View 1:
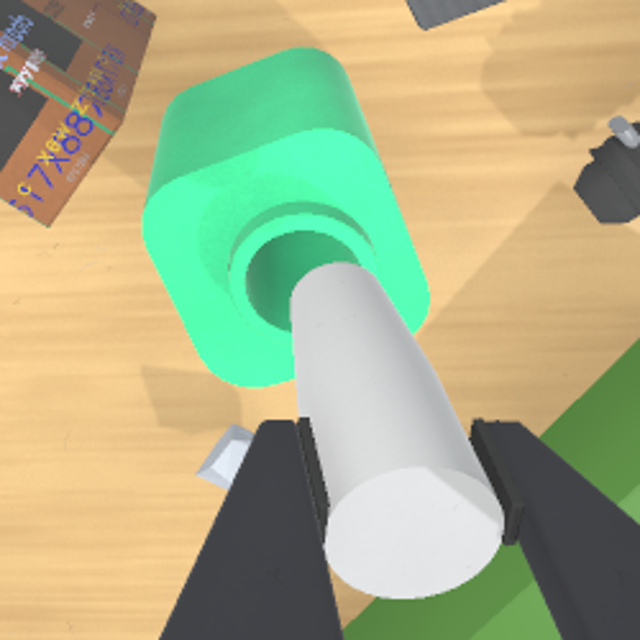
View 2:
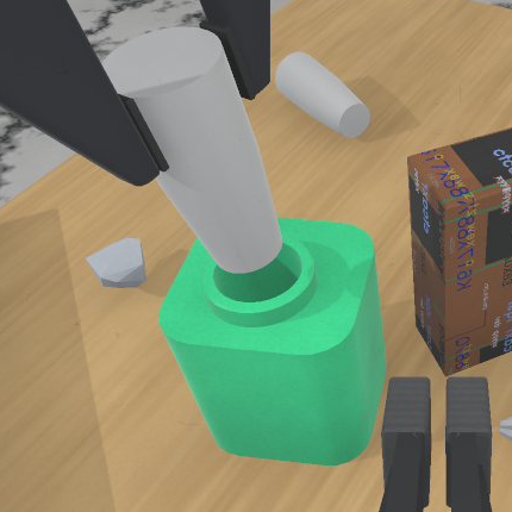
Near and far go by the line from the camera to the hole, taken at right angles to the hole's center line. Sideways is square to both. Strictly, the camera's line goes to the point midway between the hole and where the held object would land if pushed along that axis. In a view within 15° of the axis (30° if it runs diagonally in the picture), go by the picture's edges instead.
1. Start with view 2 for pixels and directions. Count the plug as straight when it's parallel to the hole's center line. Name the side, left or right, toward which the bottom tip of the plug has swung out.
right
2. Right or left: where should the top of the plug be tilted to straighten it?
right
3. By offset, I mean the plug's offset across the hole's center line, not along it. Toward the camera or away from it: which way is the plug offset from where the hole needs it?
Toward
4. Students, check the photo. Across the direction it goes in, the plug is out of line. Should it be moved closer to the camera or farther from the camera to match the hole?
Farther
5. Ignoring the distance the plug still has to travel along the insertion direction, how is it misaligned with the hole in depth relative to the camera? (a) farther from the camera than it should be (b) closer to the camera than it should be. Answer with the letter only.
b
